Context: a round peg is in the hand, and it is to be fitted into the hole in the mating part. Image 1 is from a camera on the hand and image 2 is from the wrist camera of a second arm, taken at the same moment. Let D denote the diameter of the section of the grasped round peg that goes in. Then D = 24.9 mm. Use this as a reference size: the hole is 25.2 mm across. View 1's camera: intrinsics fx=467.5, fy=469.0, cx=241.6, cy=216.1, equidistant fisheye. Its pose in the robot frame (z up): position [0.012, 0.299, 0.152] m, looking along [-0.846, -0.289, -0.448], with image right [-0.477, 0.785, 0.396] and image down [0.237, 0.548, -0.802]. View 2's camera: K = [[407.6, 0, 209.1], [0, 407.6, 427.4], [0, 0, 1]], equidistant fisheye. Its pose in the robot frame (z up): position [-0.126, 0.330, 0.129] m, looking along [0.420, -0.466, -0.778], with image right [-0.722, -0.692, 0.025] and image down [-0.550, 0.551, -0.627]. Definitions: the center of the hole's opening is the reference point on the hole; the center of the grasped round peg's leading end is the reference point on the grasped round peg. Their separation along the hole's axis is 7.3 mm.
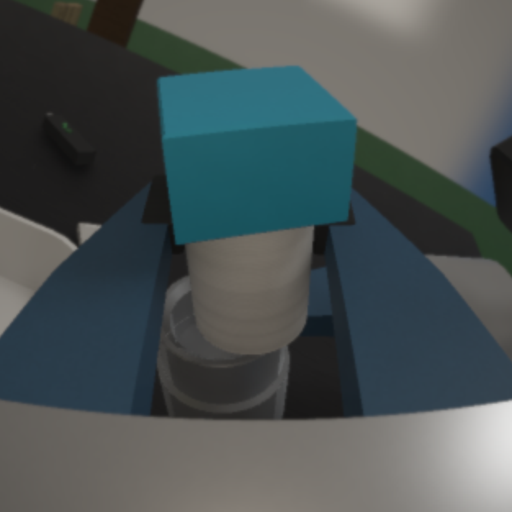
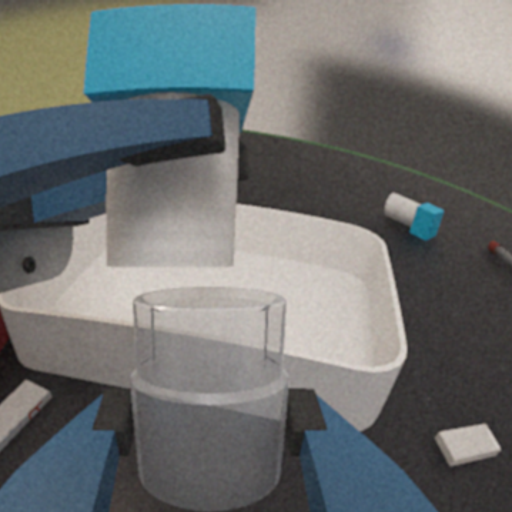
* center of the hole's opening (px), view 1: (220, 312)
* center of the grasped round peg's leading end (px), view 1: (250, 311)
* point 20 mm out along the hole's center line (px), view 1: (217, 248)
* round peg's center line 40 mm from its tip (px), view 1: (245, 146)
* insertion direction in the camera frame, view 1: [0.00, 0.81, 0.58]
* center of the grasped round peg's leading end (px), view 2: (170, 264)
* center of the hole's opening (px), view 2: (209, 295)
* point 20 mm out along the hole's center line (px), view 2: (209, 202)
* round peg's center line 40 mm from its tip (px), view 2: (175, 76)
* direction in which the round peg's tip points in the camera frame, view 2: [-0.03, 0.90, 0.43]
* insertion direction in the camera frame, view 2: [0.00, 0.89, 0.45]
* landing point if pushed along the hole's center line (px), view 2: (170, 300)
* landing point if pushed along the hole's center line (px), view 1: (250, 332)

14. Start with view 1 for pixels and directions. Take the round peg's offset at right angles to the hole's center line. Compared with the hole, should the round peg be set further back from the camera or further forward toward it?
Further back

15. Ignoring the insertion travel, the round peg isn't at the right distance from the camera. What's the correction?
Move it farther from the camera.

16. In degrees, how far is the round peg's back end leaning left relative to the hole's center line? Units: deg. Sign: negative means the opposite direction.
+1.7

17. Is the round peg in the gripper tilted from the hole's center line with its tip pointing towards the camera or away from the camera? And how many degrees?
towards, 1.5°
